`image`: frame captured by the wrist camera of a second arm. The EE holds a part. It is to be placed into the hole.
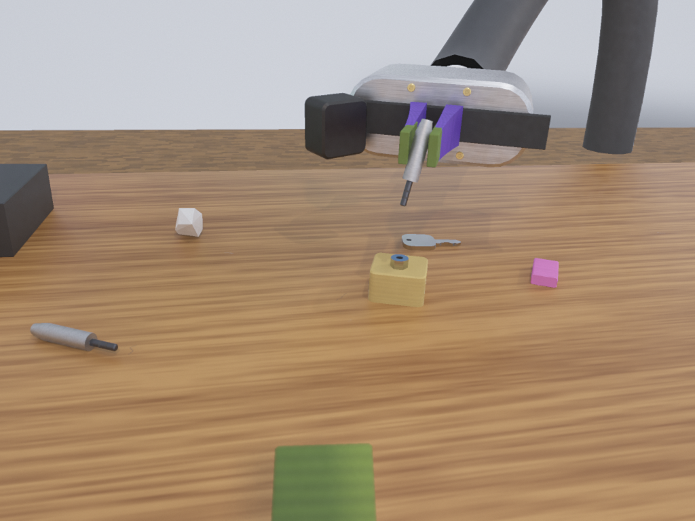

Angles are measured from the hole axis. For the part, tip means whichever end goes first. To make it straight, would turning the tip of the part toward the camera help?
No
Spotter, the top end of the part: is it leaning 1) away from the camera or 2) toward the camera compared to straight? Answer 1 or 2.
1
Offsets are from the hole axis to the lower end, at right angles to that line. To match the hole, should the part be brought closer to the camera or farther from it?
Farther
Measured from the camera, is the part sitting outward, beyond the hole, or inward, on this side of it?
Inward
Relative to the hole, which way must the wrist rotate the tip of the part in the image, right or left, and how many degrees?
Right, 11.4 degrees
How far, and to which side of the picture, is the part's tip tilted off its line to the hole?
11.4° to the left
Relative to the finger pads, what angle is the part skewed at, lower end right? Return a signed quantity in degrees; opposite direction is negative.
-9.4
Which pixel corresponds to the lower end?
[402, 205]
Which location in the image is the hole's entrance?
[399, 257]
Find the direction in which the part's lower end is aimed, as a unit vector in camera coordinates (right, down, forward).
[-0.26, 0.95, 0.20]
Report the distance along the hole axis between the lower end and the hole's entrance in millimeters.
31.7 mm
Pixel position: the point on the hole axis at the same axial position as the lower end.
[404, 204]
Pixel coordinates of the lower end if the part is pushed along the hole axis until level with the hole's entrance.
[398, 259]
